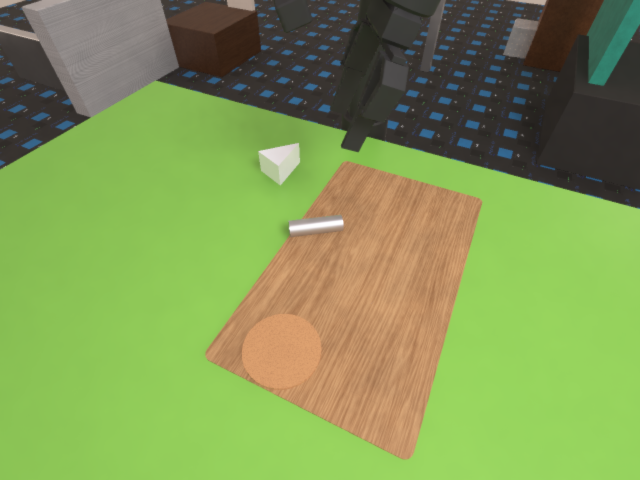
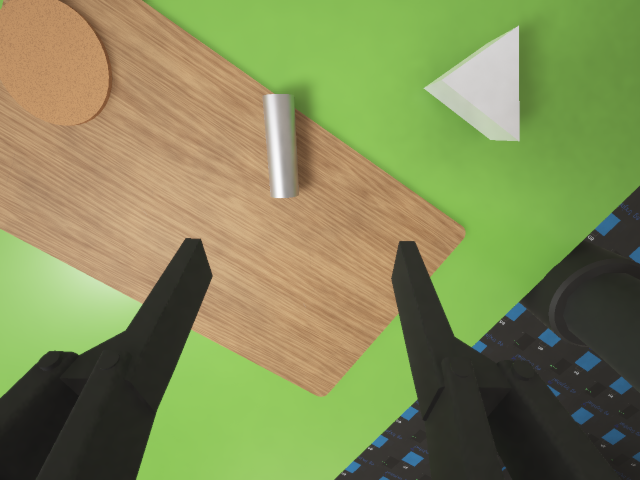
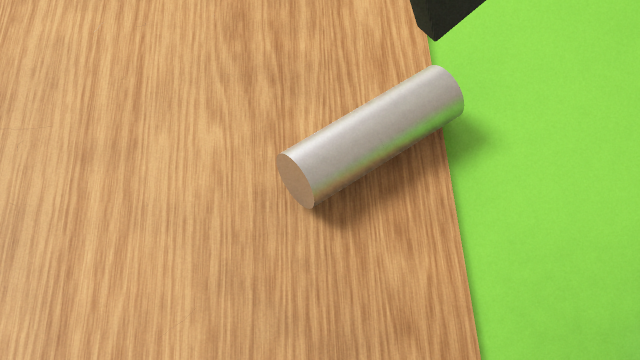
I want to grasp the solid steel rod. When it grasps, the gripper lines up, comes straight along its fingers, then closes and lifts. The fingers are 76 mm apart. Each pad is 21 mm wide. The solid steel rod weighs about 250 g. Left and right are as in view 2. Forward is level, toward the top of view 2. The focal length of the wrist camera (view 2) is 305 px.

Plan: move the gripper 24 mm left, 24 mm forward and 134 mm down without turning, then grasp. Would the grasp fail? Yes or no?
No
